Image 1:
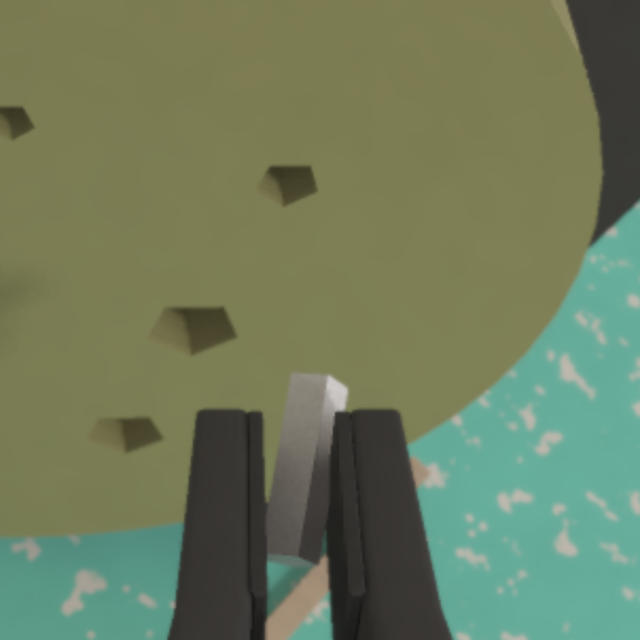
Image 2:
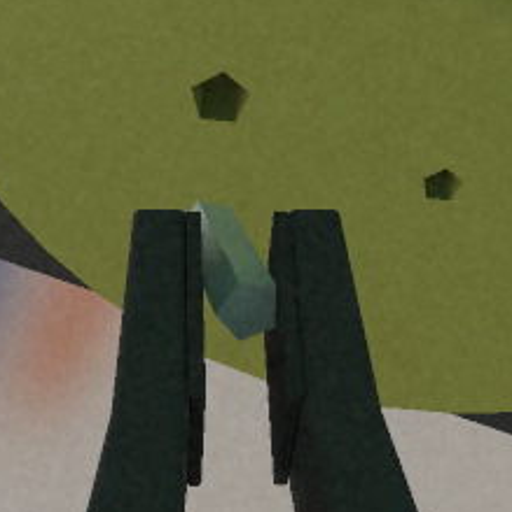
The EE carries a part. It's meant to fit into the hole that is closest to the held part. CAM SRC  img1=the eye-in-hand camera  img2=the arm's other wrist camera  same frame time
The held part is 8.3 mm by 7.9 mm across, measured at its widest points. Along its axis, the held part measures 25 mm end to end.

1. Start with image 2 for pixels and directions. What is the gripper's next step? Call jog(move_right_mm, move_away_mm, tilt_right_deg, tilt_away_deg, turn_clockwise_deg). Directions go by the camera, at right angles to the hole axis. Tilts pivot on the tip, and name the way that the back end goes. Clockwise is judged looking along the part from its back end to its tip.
jog(0.7, -0.2, -14, 13, 22)
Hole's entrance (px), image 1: [287, 184]
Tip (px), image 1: [316, 383]
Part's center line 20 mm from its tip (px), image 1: [292, 525]
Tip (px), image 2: [207, 226]
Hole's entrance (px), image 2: [220, 99]
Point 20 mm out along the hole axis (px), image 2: [216, 168]
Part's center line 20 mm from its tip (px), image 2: [241, 293]
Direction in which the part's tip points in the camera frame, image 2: [-0.20, -0.46, 0.86]
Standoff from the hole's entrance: 34 mm
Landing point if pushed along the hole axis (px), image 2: [215, 99]
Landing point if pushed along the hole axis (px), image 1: [292, 183]

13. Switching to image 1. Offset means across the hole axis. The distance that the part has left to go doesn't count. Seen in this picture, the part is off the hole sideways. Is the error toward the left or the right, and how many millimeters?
Toward the right, 1 mm
